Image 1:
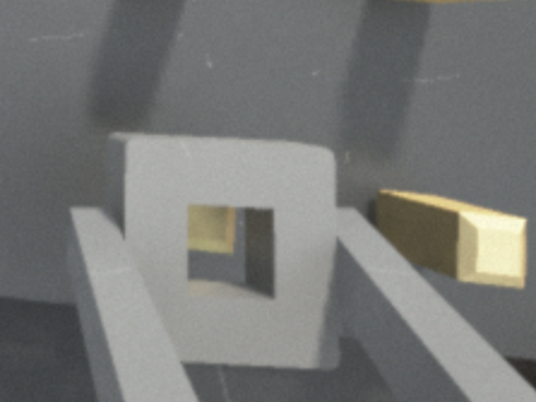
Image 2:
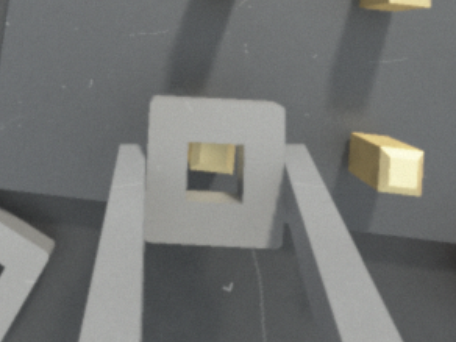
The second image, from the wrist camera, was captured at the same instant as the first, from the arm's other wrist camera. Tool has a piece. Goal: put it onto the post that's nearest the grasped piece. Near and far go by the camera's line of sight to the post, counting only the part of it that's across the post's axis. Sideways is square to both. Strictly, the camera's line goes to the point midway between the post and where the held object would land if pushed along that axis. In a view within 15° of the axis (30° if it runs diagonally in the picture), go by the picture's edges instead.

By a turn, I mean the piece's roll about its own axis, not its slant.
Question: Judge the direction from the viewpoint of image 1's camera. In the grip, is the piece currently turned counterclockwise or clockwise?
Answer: clockwise
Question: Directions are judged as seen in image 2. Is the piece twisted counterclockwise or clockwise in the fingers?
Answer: clockwise
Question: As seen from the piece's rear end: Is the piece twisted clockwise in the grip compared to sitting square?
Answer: yes
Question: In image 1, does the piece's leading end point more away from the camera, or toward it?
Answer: away
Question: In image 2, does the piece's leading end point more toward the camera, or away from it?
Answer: away
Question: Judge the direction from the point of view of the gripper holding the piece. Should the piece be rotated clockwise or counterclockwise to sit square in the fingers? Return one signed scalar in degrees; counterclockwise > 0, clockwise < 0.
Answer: 3
